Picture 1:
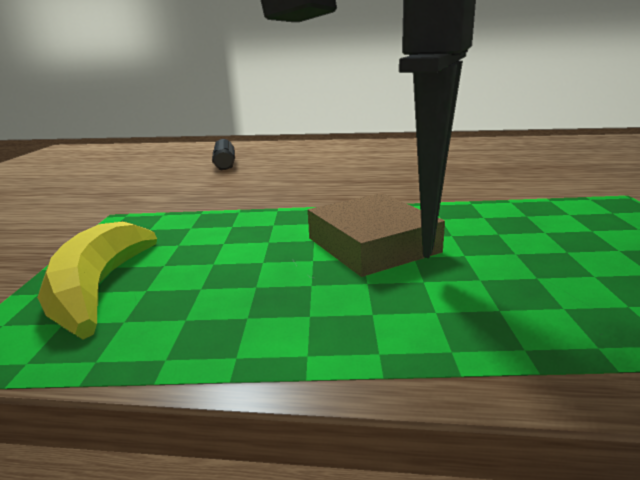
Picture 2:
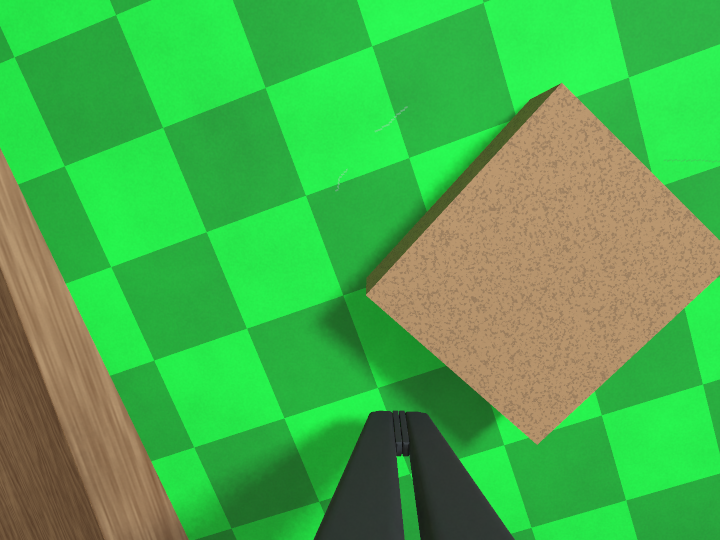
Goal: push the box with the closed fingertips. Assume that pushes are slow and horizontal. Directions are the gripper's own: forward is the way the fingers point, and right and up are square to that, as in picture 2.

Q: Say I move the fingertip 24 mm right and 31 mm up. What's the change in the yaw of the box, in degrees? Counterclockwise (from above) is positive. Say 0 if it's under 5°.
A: 0

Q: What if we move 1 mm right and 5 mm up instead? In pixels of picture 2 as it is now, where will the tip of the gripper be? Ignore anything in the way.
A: (402, 401)

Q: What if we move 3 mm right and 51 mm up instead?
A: (414, 254)

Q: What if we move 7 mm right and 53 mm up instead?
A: (426, 247)

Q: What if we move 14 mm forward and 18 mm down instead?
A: (394, 443)
